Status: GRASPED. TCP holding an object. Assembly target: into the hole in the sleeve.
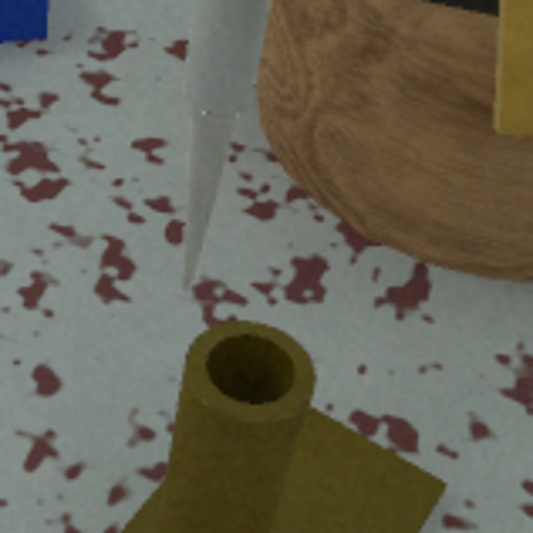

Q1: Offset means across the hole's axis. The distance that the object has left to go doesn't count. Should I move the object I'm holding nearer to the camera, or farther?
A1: I should move it nearer.

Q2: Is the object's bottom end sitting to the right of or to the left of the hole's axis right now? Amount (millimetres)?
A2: Left, 11 mm

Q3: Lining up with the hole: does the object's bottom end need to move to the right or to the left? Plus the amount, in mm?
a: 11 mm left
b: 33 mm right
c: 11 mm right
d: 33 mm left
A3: c

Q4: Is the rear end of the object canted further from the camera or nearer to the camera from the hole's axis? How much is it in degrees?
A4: 0°

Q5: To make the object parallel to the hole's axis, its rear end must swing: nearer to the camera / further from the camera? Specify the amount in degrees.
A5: 0°

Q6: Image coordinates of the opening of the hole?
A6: (250, 368)

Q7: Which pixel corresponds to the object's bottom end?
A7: (186, 288)

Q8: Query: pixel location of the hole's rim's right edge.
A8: (295, 377)

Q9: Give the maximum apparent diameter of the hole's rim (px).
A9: 90 px

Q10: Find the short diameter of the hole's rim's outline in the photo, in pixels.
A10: 68 px

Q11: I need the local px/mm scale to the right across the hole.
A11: 7.2

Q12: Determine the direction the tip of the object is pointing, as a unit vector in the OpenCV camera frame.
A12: [-0.07, 0.66, 0.74]

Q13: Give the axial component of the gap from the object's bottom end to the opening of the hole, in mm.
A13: 11 mm

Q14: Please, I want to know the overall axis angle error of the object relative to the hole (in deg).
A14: 0°
